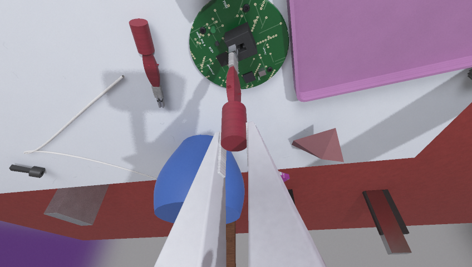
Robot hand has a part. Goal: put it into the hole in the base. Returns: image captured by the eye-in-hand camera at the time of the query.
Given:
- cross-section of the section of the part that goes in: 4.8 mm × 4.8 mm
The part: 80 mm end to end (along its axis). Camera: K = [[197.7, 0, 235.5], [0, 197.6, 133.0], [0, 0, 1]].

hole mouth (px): [241, 48]
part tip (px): [233, 48]
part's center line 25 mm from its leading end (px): [233, 69]
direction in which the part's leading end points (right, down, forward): [-0.02, -0.78, 0.62]
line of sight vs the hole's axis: 29°
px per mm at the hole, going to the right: 1.4
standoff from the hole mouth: 2.1 mm
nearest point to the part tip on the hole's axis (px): [241, 49]
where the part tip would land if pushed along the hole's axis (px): [233, 46]
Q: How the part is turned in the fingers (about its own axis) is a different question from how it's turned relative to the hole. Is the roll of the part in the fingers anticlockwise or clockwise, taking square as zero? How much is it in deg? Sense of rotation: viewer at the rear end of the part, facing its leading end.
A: Unclear from this view: probably between 11° clockwise and 25° anticlockwise. A closer look or another angle would help.
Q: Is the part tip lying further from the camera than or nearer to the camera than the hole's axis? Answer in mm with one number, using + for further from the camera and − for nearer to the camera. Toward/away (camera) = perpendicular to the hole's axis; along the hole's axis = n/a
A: -1.2
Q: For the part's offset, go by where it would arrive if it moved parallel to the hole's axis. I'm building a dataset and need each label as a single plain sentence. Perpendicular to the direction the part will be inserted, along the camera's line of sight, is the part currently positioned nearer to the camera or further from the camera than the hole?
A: It is positioned nearer to the camera.
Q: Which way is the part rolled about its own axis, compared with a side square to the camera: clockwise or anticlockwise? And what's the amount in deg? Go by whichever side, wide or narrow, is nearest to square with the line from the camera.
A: Can't tell exactly from this view: somewhere between 19° anticlockwise and 55° anticlockwise. I'd look again from closer, or from another side.
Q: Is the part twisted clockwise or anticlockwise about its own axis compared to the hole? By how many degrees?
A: Unclear from this view: probably between 24° clockwise and 11° anticlockwise. A closer look or another angle would help.
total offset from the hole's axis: 5.8 mm
